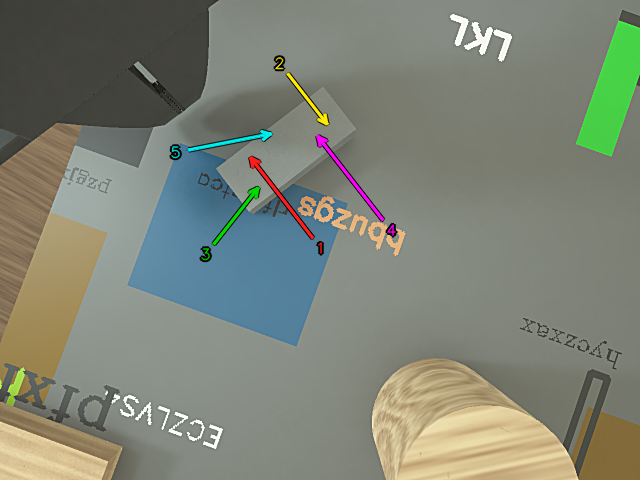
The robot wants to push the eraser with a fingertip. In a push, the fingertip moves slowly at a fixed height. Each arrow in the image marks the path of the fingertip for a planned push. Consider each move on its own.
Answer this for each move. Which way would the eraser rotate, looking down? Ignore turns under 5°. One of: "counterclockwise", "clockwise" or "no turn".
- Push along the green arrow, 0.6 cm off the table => no turn
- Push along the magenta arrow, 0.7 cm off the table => counterclockwise
